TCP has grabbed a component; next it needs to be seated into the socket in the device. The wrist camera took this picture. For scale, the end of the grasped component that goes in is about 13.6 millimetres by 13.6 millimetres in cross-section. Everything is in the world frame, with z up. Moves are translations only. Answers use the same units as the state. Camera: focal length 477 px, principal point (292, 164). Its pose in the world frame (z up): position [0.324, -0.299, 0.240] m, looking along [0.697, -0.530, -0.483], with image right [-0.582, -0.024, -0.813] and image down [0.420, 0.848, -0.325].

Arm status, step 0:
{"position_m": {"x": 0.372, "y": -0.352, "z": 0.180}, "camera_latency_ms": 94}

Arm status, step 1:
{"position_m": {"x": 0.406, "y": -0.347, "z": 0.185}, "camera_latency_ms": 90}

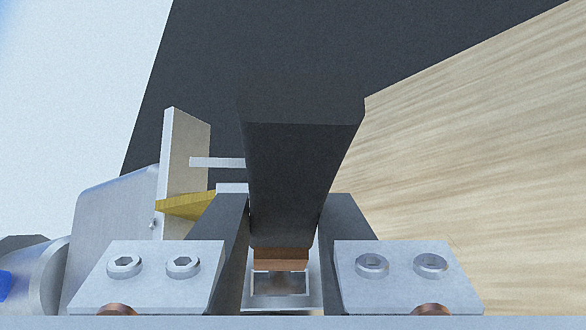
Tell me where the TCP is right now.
{"x": 0.406, "y": -0.347, "z": 0.185}

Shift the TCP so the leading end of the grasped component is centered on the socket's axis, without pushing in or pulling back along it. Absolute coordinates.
{"x": 0.406, "y": -0.343, "z": 0.184}

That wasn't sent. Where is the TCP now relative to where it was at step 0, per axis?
{"x": 0.034, "y": 0.005, "z": 0.005}
